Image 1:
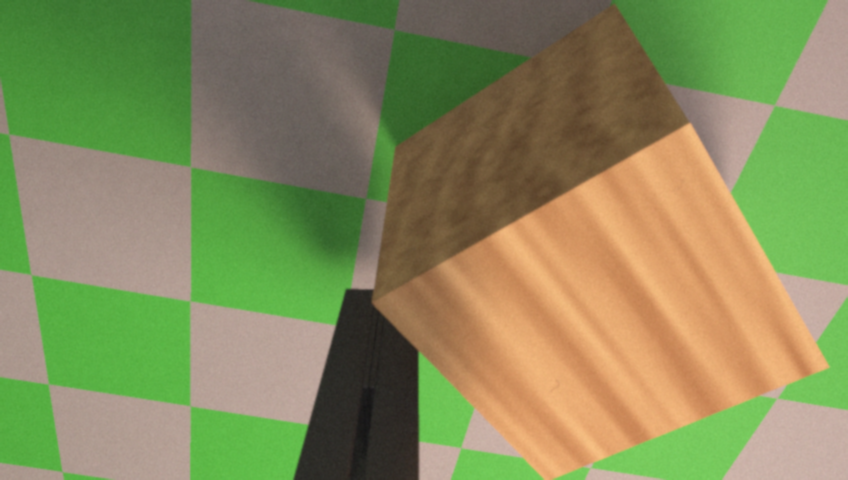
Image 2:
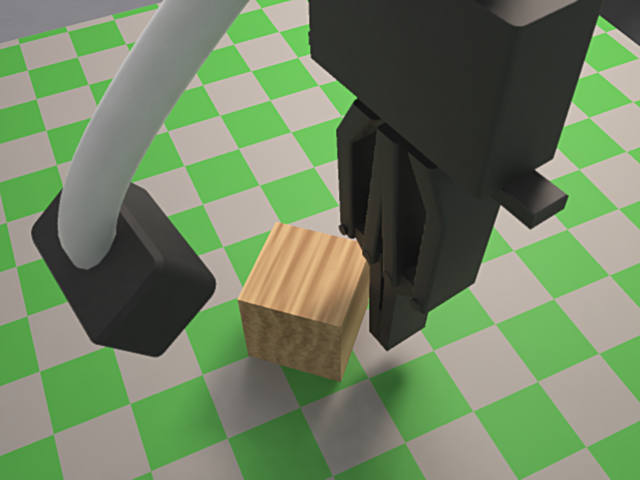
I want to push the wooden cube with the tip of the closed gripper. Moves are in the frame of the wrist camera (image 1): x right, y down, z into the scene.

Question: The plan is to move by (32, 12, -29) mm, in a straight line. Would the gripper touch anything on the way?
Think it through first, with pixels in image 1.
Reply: Path of the gripper's tip: (383, 335) to (603, 450)
Height above the table: 18 mm to 47 mm
After 10 mm, a finger hits the wooden cube at (469, 398).
Answer: Yes.

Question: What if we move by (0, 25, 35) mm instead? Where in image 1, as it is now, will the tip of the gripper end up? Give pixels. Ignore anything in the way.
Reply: (391, 425)

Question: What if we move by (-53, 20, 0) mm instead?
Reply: (85, 445)

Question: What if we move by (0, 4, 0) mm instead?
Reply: (383, 354)

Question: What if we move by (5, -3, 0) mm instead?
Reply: (412, 316)
